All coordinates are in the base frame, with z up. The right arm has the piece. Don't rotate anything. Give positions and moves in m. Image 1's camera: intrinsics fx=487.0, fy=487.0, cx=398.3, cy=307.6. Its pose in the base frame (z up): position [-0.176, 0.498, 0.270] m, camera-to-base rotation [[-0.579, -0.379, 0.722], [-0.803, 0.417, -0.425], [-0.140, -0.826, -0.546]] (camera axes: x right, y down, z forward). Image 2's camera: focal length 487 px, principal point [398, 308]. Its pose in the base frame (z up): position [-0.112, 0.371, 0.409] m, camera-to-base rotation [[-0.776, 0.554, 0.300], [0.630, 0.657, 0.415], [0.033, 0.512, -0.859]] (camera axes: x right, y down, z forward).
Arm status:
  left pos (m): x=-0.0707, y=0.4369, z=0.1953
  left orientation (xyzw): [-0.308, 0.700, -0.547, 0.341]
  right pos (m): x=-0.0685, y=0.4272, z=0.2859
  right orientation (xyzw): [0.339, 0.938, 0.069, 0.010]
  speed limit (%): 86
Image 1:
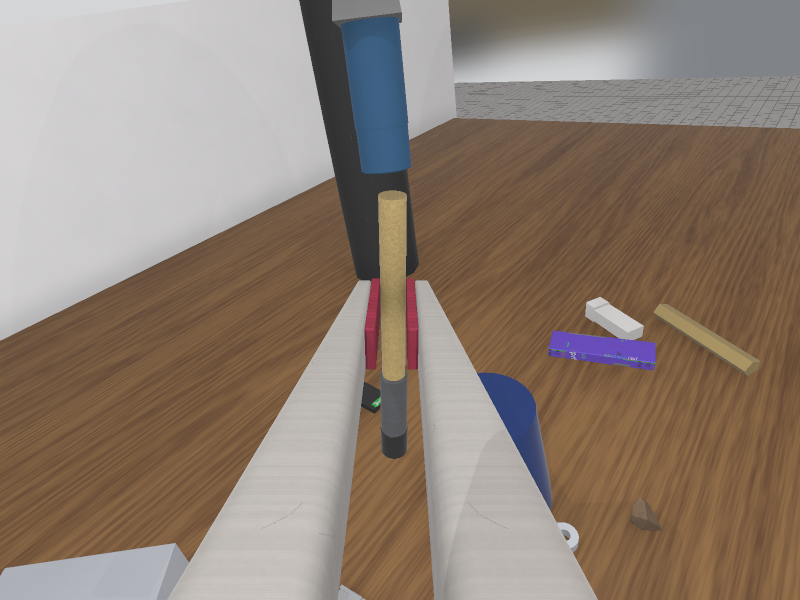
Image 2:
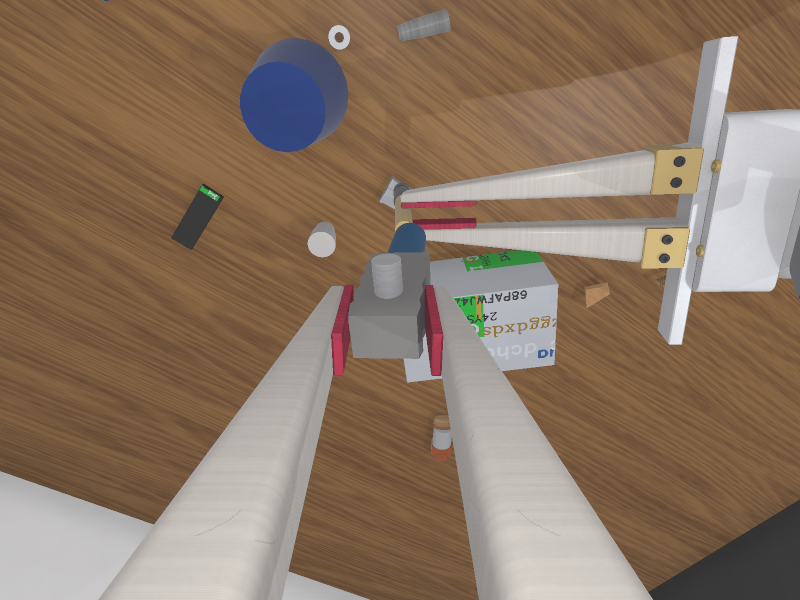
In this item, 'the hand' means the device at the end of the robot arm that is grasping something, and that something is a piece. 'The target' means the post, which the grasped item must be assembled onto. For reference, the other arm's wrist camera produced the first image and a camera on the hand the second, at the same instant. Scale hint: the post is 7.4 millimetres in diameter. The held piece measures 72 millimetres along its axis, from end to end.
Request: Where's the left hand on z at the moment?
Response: 0.1953
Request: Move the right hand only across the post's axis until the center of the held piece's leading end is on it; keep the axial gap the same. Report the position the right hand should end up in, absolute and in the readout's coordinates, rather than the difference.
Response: x=-0.0676, y=0.4249, z=0.2857
